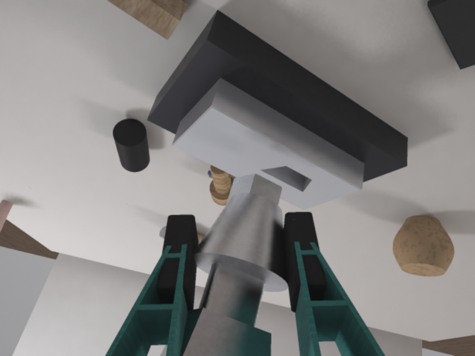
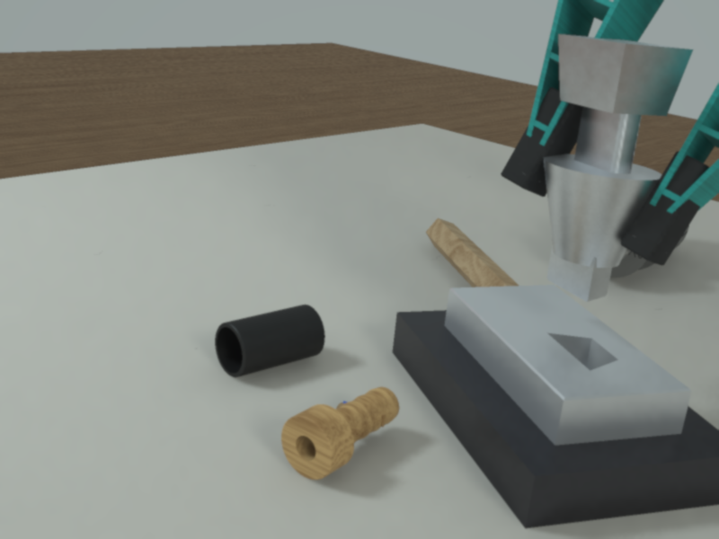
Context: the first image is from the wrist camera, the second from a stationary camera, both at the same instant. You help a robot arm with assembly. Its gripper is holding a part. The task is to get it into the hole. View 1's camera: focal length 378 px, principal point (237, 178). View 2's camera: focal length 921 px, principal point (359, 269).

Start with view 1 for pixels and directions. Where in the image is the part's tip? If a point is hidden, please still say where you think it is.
(262, 184)

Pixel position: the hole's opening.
(290, 177)

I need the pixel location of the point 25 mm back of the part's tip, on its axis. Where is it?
(247, 242)

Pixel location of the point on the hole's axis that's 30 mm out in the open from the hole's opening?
(278, 242)

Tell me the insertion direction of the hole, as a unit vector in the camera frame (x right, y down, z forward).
[0.22, -0.86, 0.45]

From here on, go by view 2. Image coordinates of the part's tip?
(580, 290)

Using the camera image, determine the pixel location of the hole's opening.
(586, 349)

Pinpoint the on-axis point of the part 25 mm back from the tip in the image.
(594, 207)

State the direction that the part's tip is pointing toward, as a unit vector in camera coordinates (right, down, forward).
[-0.10, 0.95, 0.29]

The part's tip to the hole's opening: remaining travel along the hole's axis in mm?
11.9 mm

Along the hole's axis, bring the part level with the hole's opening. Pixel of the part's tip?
(573, 327)

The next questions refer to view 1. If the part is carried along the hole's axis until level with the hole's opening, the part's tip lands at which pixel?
(268, 158)

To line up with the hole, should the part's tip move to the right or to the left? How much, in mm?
10.6 mm right

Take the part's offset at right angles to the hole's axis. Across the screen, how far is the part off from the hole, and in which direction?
10.6 mm to the left

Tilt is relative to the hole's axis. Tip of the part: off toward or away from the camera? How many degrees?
Away, 2.8°

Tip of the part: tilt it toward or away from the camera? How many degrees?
Toward, 2.8°

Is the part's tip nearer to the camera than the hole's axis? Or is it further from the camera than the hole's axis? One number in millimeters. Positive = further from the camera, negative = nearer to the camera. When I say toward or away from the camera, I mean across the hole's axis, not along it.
-11.7

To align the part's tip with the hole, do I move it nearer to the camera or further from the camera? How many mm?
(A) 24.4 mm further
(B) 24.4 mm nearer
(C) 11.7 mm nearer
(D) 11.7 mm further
D

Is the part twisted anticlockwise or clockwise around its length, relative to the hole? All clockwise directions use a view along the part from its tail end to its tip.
anticlockwise

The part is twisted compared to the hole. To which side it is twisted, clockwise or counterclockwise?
Counterclockwise

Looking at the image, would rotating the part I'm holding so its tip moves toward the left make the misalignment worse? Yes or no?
No

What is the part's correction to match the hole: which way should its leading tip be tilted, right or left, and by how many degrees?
Left, 2.1 degrees
